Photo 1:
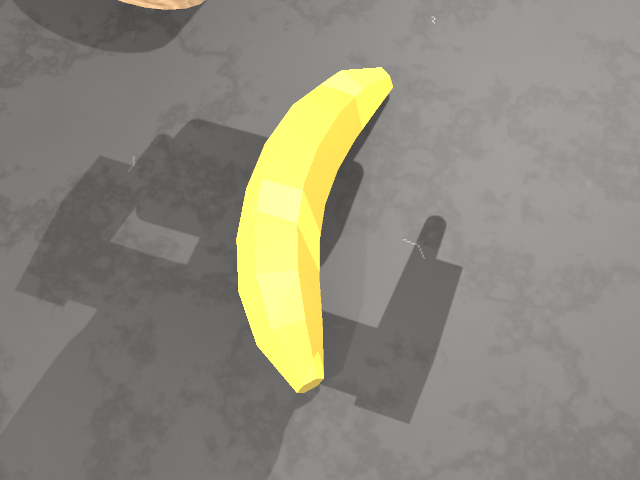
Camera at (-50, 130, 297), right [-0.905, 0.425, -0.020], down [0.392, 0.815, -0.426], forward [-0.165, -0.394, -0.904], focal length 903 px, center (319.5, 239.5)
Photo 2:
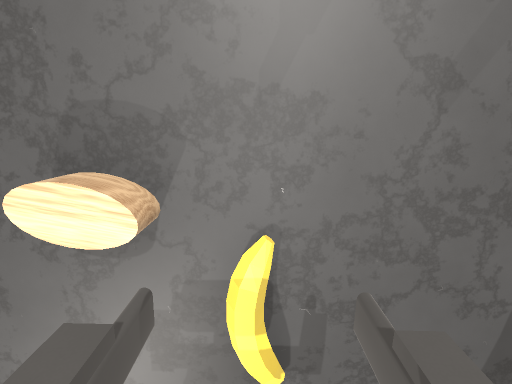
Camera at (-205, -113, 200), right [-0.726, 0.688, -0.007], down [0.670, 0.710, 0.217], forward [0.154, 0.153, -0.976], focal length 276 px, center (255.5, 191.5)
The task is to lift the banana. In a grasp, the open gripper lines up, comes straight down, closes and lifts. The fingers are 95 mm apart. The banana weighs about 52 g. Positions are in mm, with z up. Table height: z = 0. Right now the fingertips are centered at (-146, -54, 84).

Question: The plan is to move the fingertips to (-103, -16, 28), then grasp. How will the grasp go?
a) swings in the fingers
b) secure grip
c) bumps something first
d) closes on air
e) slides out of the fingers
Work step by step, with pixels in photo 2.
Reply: Open fingertips: (181, 329) and (313, 332)
Their height above the table: 28 mm
Way in: clear.
Between the pads: nothing. They close 3 mm short of it.
Answer: d

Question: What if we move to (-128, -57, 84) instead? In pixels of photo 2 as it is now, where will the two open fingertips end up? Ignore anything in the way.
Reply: (125, 326) and (321, 330)

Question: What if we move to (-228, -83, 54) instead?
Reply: (239, 139) and (422, 143)
